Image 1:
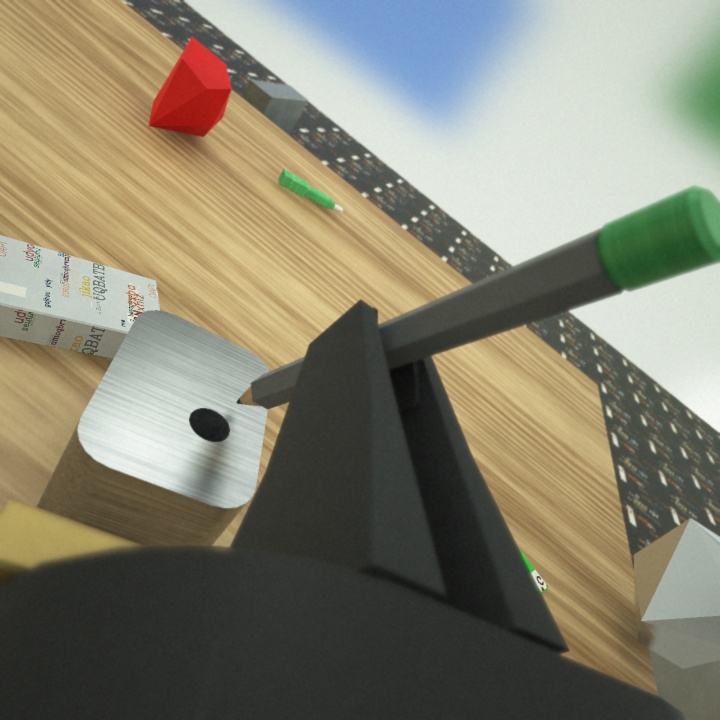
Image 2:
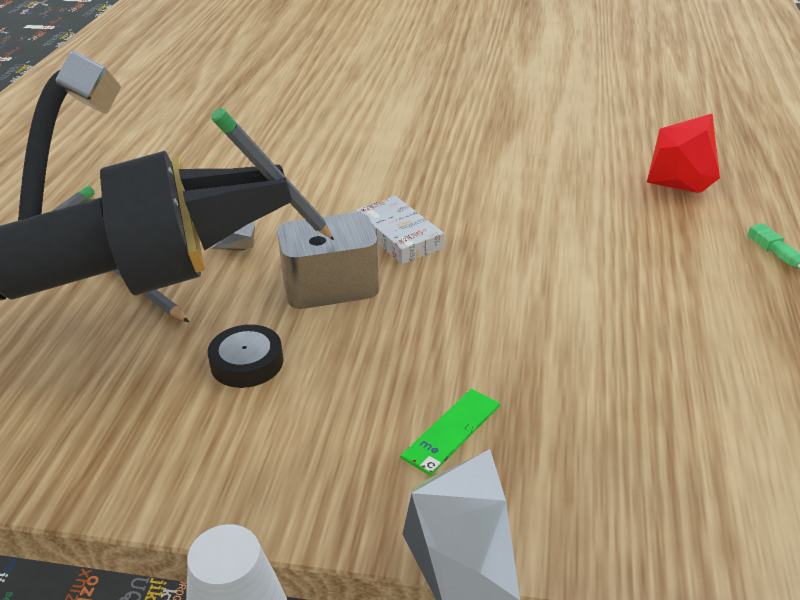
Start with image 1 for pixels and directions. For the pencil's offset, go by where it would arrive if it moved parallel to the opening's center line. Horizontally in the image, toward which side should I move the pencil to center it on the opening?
The left.

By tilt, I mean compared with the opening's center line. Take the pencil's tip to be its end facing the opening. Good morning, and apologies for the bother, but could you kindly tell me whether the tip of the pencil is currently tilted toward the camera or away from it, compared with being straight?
Away

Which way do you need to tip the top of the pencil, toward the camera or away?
away

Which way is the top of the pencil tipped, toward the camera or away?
toward

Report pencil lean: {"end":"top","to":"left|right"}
{"end":"top","to":"right"}

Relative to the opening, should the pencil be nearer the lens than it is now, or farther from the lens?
Nearer

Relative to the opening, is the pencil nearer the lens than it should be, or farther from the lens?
Farther
